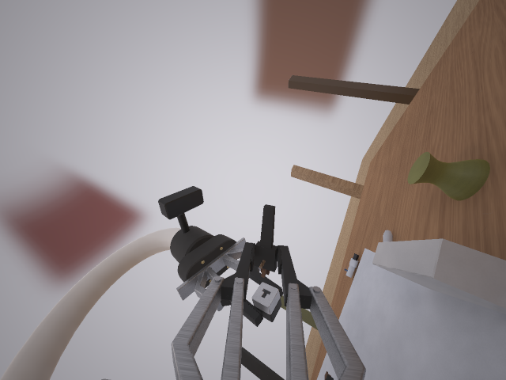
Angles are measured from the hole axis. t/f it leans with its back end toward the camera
false
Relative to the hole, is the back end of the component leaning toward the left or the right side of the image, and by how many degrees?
Toward the right side, 15 degrees
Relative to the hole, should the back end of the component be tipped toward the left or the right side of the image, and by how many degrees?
Toward the left side, 15 degrees
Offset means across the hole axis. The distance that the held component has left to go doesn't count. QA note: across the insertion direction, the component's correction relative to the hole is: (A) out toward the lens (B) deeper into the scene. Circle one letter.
B
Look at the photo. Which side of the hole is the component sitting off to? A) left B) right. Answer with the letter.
B
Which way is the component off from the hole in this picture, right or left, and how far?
Right, 3.7 mm
